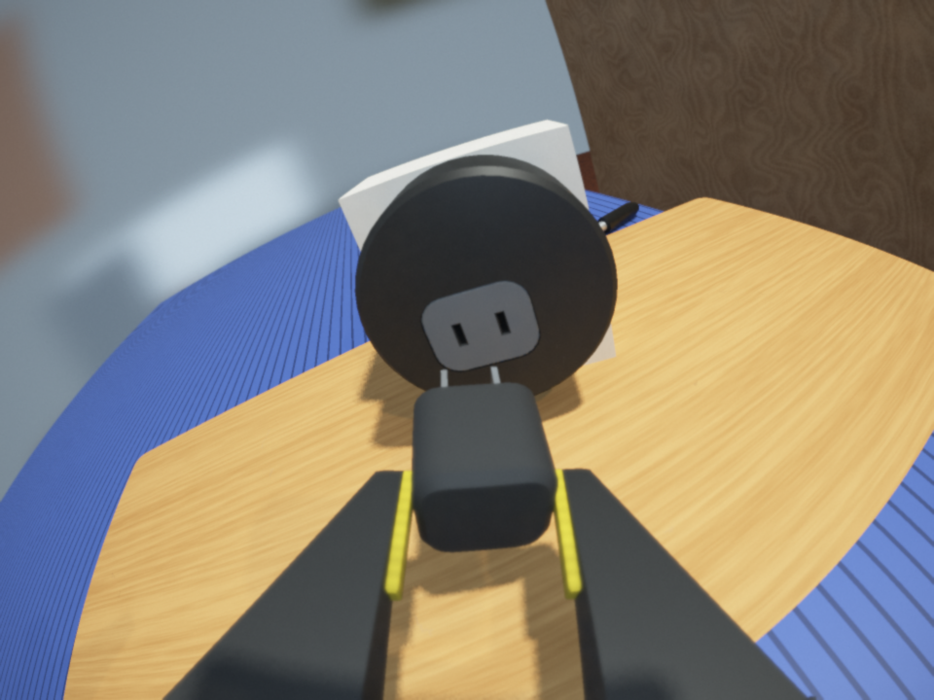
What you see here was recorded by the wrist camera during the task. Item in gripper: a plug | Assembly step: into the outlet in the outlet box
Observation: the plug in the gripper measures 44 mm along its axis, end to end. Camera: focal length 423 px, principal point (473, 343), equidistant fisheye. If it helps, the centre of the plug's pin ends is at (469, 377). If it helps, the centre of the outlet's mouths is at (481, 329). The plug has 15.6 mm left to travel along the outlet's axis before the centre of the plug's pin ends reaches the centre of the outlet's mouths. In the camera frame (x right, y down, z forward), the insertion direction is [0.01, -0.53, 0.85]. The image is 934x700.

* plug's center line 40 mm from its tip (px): (484, 506)
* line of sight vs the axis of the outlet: 30.3°
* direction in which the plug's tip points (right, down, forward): [-0.08, -0.55, 0.83]
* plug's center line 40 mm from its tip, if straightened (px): (465, 504)
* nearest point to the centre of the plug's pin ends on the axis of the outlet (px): (481, 360)
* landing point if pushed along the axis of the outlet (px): (470, 345)

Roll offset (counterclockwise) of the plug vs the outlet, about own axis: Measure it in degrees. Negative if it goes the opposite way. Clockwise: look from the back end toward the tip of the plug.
-16.7

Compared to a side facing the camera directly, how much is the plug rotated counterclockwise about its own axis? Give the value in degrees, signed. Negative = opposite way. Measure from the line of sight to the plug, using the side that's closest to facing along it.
-3.8

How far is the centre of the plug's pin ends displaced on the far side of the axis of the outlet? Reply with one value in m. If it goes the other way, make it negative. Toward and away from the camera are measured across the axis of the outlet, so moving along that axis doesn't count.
0.0053

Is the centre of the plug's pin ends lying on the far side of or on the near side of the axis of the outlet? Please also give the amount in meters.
far side, 0.0053 m

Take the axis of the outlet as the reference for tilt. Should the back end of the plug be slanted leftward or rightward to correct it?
It should be slanted leftward.

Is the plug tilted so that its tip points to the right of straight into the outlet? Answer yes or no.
no

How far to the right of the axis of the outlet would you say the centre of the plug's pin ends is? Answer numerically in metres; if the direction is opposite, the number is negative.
-0.0031

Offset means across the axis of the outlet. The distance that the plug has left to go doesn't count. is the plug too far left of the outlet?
yes
